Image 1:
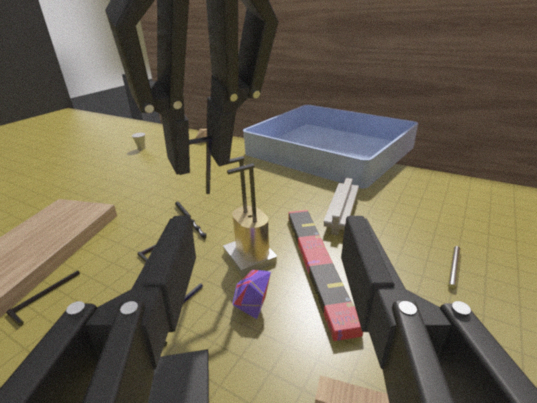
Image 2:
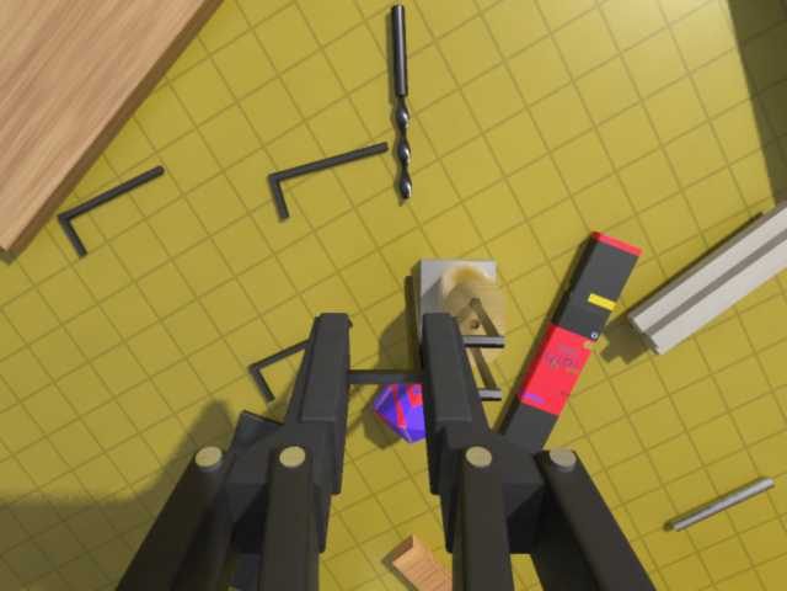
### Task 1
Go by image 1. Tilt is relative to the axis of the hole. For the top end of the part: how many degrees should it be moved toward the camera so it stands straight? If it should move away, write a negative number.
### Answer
-15.8°

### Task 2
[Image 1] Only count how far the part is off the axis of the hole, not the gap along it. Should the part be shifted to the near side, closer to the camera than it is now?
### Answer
Yes

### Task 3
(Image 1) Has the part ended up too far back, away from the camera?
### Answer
Yes

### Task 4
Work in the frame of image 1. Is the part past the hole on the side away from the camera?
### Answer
Yes

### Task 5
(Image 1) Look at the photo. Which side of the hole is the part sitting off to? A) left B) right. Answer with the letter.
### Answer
A

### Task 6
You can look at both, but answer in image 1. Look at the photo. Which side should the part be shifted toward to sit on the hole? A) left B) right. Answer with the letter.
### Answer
B

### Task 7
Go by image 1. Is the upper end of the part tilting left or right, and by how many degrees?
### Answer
Right, 7.6 degrees
